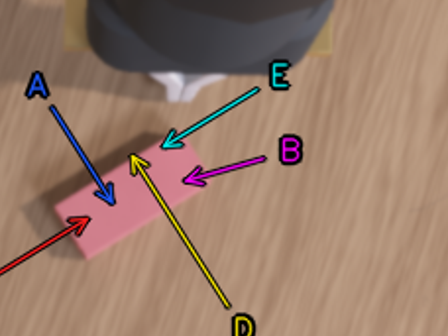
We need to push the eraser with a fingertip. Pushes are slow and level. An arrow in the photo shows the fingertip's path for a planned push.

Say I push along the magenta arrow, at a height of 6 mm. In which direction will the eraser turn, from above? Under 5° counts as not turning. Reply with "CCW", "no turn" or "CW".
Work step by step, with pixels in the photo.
The push goes from [263, 158] to [186, 180].
In the photo, it goes mostly left.
The center of mass is at [132, 195].
The push's line passes through the center of mass.
Pushing left, through the center of mass, slides it with almost no turn.
Answer: no turn
